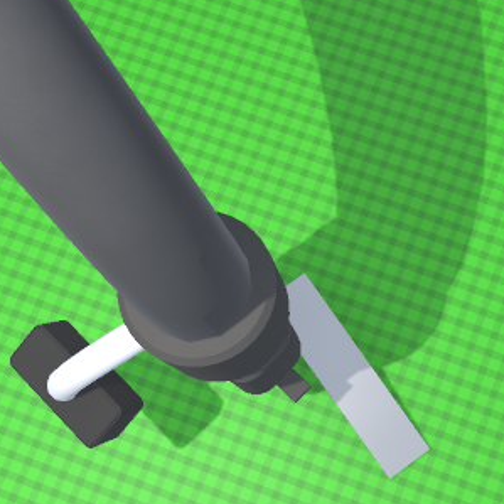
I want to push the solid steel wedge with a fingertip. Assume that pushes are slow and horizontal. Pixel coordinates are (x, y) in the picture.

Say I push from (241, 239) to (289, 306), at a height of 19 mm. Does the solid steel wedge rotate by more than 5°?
No.
